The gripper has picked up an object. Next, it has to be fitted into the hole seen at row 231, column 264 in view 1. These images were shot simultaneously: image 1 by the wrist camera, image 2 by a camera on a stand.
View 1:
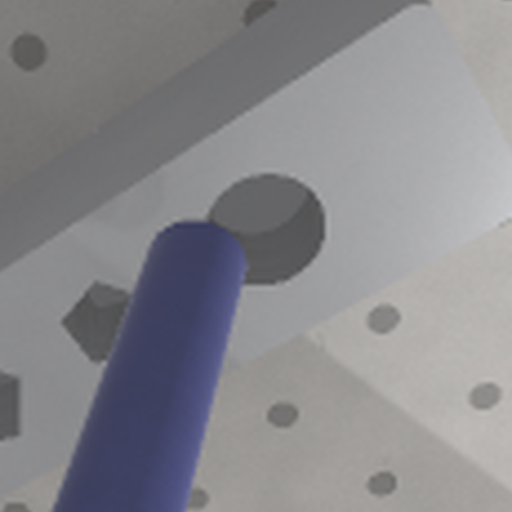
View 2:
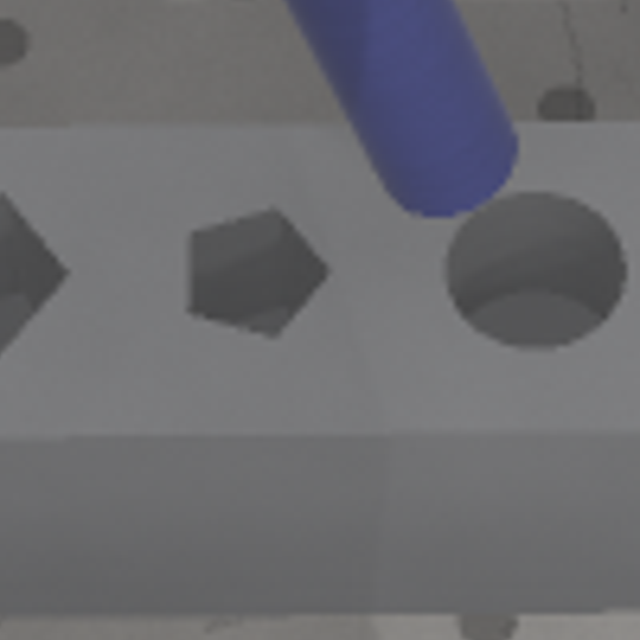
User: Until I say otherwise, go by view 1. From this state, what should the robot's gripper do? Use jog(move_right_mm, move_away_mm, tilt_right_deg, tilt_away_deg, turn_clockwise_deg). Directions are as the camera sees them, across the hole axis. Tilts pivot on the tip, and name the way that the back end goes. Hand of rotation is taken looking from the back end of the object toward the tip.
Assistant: jog(11.1, 2.6, 13, -6, 0)
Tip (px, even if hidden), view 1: (197, 259)
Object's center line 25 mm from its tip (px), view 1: (167, 356)
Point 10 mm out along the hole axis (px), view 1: (269, 257)
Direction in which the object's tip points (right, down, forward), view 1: [0.27, -0.66, 0.70]
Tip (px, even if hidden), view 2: (450, 159)
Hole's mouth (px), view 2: (535, 269)
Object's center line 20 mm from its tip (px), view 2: (401, 63)
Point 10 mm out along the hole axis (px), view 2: (536, 222)
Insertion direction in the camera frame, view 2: [0.00, 0.42, 0.91]
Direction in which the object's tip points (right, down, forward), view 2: [0.24, 0.40, 0.89]
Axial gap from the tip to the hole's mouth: 12 mm
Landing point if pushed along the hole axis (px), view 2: (451, 216)
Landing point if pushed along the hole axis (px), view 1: (195, 229)
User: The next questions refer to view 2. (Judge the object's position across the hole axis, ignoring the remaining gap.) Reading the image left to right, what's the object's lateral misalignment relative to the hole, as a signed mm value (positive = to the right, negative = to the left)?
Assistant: -9 mm
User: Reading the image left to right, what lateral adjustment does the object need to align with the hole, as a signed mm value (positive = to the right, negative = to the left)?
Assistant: +9 mm
